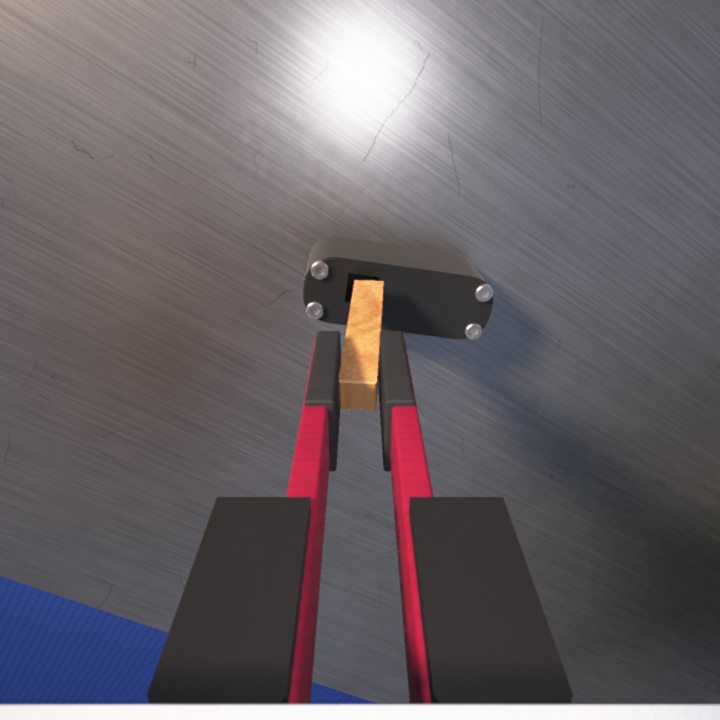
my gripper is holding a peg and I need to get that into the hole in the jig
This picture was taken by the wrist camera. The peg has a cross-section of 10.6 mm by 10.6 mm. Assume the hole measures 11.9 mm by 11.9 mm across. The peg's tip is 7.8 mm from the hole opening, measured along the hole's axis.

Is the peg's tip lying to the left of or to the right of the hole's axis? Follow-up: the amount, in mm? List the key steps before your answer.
Tip at (369, 292), hole at (361, 289)
Gap along the axis ≈ 7.8 mm
Pushed straight in, it lands at (368, 285)
Its miss has a component of 6.8 px right
Scale that way ≈ 2.59 px/mm
Offset = 6.8 / 2.59 = 2.6 mm
Answer: 2.6 mm right

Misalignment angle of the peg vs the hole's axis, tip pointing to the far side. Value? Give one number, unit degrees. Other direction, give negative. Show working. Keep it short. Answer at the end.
Tip at (369, 292)
50 mm back along its center line: (359, 374)
If it were straight, that would be at (377, 352)
The difference has a component of 21.5 px to the far side
At about 3.02 px/mm, that's 21.5 / 3.02 = 7.1 mm
Its tail end leans asin(7.1 / 50) = 8° that way, so its tip points to the near side
Answer: -8

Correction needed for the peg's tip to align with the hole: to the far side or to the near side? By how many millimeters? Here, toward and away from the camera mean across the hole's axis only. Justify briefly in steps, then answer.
Tip at (369, 292), hole at (361, 289)
Gap along the axis ≈ 7.8 mm
Pushed straight in, it lands at (368, 285)
Its miss has a component of 3.1 px to the near side
Scale that way ≈ 2.46 px/mm
Offset = 3.1 / 2.46 = 1.3 mm
Answer: 1.3 mm to the far side

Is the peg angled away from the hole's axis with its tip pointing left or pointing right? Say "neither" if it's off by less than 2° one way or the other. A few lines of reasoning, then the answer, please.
Tip at (369, 292)
50 mm back along its center line: (359, 374)
If it were straight, that would be at (377, 352)
The difference has a component of 20.3 px left
At about 3.42 px/mm, that's 20.3 / 3.42 = 5.9 mm
Its tail end leans asin(5.9 / 50) = 7° that way, so its tip points right
Answer: right

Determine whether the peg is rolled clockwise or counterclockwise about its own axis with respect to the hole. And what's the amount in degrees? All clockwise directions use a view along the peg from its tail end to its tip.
9° counterclockwise
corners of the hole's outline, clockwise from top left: (348, 272), (379, 277), (374, 305), (344, 301)
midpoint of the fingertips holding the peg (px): (359, 361)
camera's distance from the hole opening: 20.5 cm
